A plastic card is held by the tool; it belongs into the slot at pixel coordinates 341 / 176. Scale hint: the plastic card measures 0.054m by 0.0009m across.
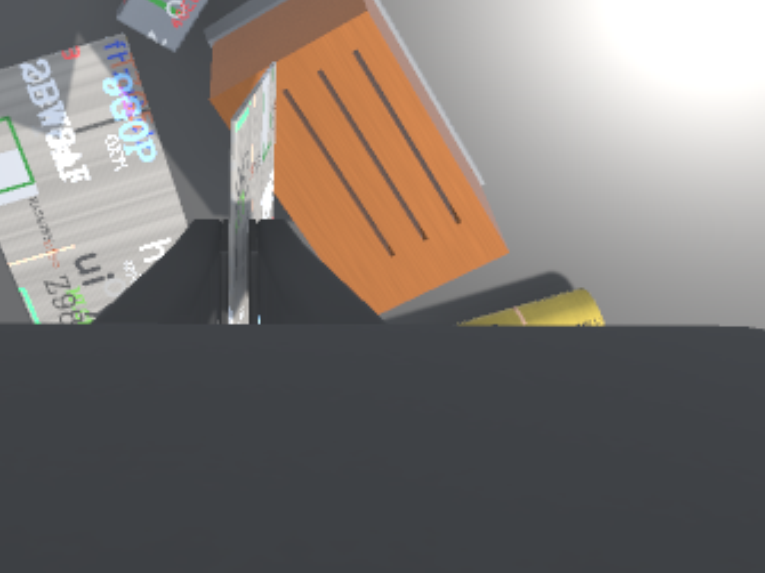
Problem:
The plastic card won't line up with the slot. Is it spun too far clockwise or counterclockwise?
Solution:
It's spun 32° too far clockwise.
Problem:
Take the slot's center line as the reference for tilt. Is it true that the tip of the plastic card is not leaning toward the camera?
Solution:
Yes
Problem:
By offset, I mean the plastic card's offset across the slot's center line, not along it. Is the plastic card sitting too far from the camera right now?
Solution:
No
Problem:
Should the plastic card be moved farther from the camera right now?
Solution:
Yes
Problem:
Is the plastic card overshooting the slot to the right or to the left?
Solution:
left
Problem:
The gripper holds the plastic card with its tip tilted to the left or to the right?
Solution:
The tip is tilted to the right.
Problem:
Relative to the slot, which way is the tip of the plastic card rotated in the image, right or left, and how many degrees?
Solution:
Right, 3 degrees
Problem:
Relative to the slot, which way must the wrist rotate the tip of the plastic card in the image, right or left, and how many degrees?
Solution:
Left, 3 degrees
